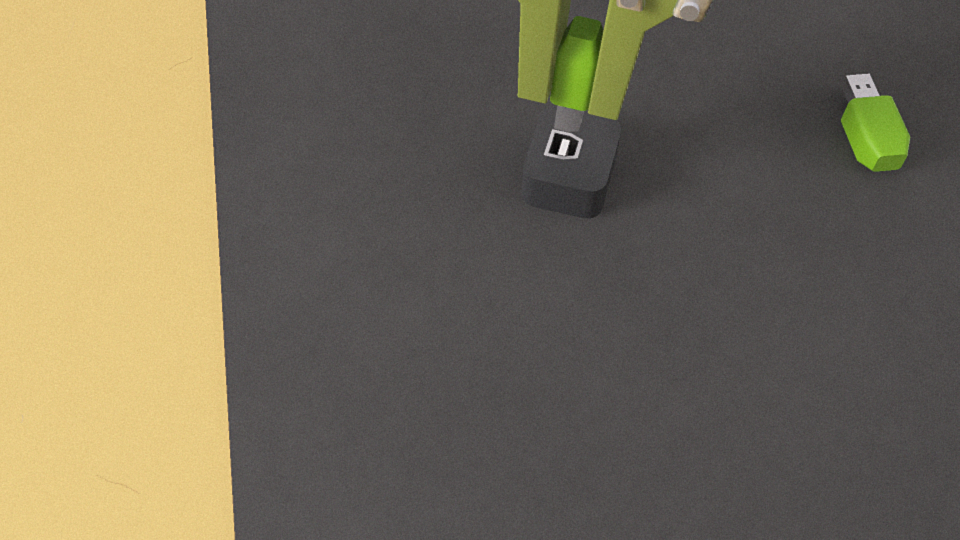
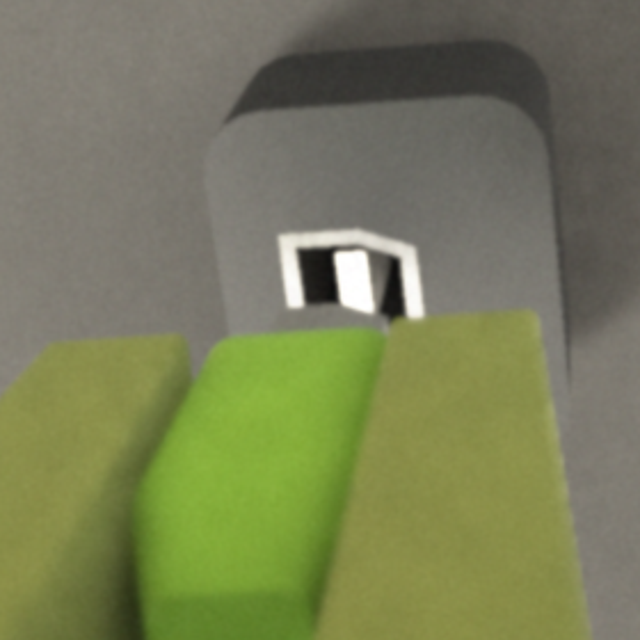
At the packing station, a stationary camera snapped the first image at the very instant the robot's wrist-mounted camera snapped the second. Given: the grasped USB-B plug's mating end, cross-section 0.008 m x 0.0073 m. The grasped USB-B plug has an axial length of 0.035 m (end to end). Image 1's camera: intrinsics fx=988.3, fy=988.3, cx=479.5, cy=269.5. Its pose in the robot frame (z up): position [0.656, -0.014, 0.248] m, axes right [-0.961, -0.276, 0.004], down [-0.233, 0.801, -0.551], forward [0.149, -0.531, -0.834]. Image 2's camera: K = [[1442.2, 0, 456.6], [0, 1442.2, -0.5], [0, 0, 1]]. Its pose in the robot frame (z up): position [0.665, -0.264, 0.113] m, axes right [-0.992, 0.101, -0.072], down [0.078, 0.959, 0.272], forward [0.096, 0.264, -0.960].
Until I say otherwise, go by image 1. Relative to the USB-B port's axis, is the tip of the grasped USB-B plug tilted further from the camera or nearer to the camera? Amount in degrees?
Nearer, 5 degrees
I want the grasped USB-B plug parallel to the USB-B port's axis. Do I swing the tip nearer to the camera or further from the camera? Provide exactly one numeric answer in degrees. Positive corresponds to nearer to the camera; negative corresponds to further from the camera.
-5
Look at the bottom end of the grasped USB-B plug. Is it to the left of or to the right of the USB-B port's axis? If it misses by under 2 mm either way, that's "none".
none
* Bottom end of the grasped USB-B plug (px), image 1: [568, 123]
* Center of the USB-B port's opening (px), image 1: [564, 145]
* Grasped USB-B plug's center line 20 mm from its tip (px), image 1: [577, 71]
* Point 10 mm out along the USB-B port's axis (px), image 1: [566, 123]
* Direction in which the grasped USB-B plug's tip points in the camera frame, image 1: [-0.06, 0.61, 0.79]
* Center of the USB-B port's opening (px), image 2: [353, 296]
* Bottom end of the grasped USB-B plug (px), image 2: [339, 356]
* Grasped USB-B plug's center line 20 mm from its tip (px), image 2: [292, 508]
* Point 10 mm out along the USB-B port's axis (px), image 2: [333, 363]
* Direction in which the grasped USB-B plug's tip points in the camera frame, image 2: [0.05, -0.18, 0.98]
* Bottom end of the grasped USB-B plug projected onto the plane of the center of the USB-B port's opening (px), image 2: [359, 289]
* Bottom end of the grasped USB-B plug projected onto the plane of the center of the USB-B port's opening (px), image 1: [566, 144]
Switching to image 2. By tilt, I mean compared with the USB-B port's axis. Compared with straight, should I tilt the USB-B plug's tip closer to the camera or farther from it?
Closer to the camera.
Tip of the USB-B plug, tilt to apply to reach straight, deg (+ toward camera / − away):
5°
